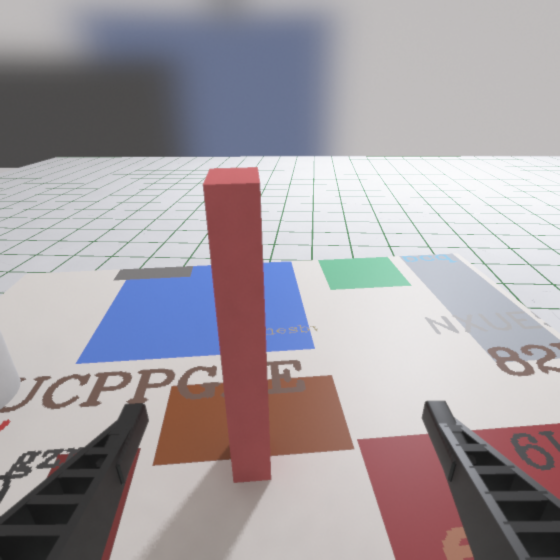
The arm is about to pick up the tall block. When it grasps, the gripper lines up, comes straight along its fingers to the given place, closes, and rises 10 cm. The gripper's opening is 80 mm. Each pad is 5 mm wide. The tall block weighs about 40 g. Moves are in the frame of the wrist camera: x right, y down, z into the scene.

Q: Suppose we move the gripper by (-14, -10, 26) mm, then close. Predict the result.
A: It's held firmly, and lifts cleanly.

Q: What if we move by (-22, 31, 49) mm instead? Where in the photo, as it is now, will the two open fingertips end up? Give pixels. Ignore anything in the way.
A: (136, 445) and (327, 443)
